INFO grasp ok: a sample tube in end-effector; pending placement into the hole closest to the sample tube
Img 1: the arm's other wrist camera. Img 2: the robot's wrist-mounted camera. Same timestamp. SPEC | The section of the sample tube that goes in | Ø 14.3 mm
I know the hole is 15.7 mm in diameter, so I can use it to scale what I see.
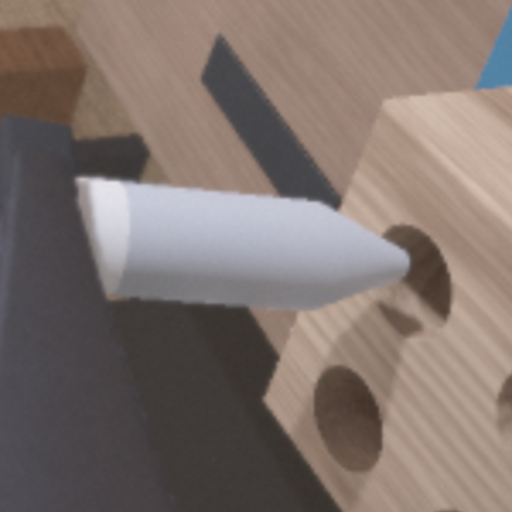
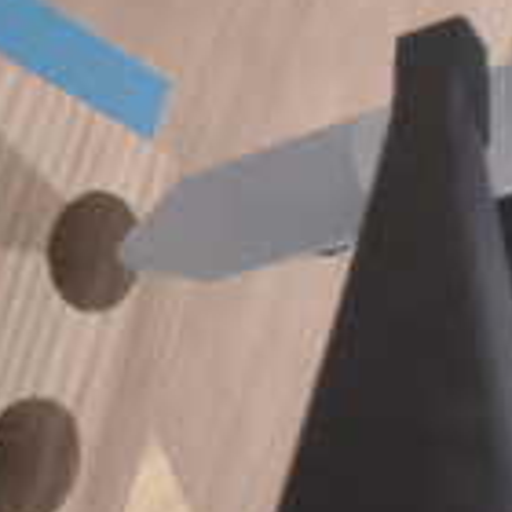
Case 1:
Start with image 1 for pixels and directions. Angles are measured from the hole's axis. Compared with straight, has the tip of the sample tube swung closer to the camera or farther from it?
closer
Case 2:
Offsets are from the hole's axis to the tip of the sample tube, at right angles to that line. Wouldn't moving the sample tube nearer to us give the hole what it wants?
No
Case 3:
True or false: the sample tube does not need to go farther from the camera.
False
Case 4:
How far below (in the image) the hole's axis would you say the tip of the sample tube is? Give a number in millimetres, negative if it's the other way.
-2.5
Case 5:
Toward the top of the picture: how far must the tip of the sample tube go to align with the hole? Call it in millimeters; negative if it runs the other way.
-2.5
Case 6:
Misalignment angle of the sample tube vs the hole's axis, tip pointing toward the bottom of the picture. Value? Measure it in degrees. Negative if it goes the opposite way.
13.4
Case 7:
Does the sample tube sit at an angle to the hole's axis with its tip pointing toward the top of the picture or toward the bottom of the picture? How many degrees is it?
down, 13.4°
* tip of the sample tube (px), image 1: (402, 264)
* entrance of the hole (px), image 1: (409, 282)
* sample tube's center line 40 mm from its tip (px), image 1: (111, 238)
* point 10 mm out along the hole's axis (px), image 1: (349, 292)
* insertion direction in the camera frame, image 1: [0.91, -0.10, 0.40]
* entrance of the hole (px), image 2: (97, 251)
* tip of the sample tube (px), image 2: (126, 254)
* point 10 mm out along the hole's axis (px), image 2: (152, 251)
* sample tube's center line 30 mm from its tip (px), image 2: (316, 191)
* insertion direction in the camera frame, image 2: [-0.85, 0.08, 0.53]
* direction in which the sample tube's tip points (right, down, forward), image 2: [-0.88, 0.31, 0.36]
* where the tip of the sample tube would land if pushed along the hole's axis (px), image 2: (115, 254)
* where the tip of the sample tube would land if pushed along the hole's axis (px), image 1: (414, 262)
